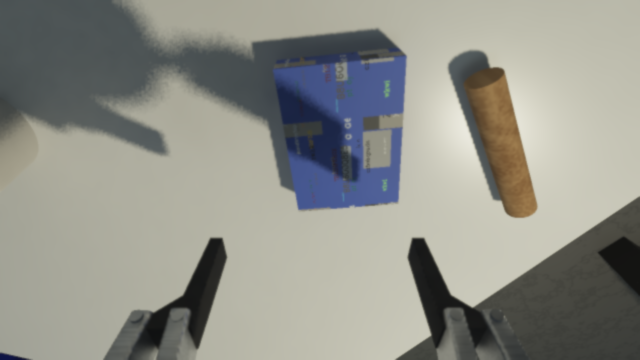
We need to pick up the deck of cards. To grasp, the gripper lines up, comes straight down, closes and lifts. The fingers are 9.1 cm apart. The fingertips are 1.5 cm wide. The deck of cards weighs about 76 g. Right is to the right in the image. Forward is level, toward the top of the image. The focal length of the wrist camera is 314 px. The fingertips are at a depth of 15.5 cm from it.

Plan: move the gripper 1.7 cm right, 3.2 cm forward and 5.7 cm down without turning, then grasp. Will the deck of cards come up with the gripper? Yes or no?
Yes

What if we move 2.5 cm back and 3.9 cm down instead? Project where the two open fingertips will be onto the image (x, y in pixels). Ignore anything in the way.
[246, 229] and [388, 229]

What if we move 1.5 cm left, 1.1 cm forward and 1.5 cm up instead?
[177, 256] and [387, 256]

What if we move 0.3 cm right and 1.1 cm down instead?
[235, 232] and [409, 232]
